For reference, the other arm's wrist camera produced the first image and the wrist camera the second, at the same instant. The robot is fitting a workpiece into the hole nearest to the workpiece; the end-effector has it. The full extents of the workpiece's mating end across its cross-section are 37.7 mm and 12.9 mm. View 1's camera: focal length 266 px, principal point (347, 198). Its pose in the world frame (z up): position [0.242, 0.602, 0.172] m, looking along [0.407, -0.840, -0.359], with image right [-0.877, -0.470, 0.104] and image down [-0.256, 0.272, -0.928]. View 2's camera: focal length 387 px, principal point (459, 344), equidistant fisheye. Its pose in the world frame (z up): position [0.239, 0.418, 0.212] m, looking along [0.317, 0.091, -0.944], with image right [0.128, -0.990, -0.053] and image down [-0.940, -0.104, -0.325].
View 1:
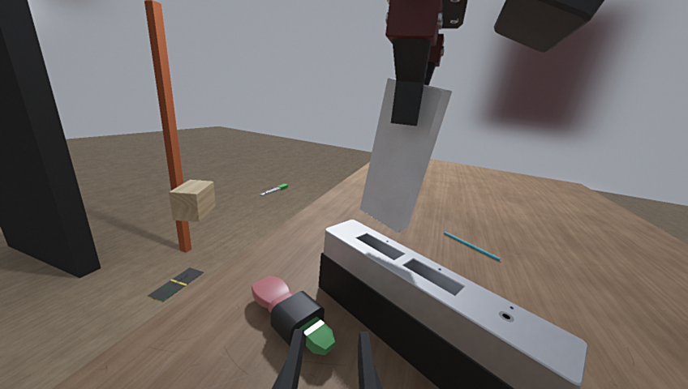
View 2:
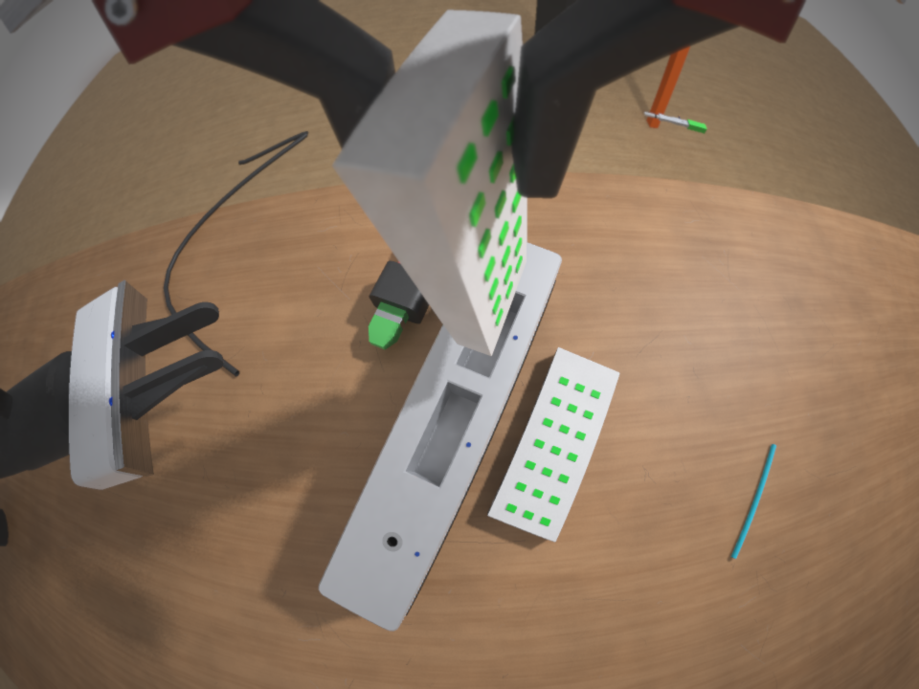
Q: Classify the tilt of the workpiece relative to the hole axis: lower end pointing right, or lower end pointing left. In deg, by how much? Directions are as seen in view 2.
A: Right, 5 degrees

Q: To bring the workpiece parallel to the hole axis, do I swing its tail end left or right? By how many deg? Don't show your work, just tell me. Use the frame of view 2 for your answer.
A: Right, 5 degrees

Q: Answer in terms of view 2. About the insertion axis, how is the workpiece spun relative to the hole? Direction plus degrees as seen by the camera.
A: CCW 2°

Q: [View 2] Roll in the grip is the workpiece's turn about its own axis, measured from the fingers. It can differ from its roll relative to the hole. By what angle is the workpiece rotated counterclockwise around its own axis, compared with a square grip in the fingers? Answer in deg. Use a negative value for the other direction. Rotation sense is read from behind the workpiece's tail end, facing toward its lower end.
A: -22

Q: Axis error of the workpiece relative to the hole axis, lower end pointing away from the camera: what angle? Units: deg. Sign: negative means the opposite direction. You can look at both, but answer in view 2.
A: 6

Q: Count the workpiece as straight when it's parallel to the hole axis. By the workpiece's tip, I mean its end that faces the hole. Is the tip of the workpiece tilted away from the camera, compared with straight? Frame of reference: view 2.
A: Yes
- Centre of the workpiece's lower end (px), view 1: (382, 218)
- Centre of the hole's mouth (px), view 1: (379, 245)
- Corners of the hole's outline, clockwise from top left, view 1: (355, 237), (367, 233), (404, 253), (393, 260)
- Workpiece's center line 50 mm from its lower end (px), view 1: (399, 157)
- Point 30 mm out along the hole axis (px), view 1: (385, 211)
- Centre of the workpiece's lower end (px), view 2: (492, 301)
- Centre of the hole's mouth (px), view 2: (491, 328)
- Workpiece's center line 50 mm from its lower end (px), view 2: (477, 232)
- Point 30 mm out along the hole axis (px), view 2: (493, 296)
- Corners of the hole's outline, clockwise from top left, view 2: (493, 283), (524, 295), (489, 377), (455, 363)
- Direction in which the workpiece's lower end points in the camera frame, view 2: [0.15, 0.23, 0.96]
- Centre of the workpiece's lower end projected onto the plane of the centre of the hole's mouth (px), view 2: (491, 326)
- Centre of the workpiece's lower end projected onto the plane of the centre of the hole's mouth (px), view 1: (378, 245)

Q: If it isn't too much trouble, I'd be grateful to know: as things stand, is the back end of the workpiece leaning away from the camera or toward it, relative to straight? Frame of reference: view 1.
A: Toward

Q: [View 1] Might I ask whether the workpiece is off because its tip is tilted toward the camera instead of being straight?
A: No
